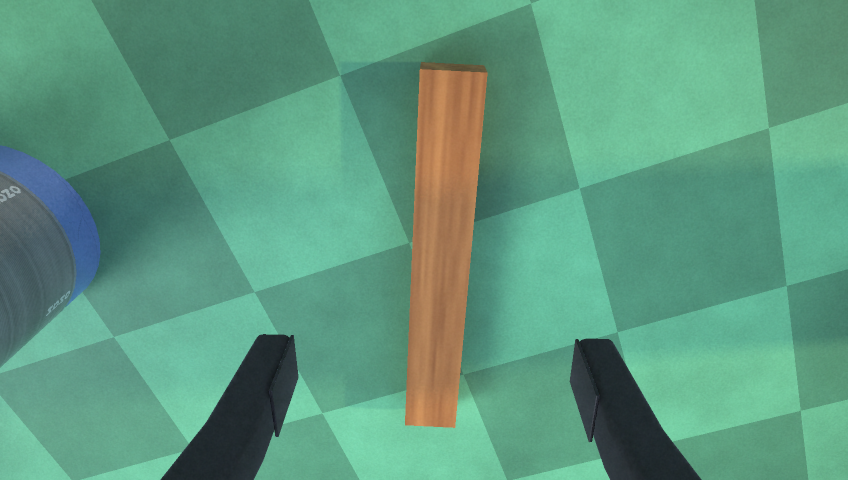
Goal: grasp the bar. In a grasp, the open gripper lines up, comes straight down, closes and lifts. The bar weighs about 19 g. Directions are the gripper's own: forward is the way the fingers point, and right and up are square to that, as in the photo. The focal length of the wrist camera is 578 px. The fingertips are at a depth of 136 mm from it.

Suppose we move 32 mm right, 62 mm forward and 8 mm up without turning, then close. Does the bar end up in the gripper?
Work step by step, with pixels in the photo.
Open fingertips: [433, 221] and [633, 223]
Their height above the table: 5 mm
Way in: a finger hits the bar at [432, 248].
Answer: No

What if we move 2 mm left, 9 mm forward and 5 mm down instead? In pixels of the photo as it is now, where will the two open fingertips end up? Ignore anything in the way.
[299, 350] and [554, 353]
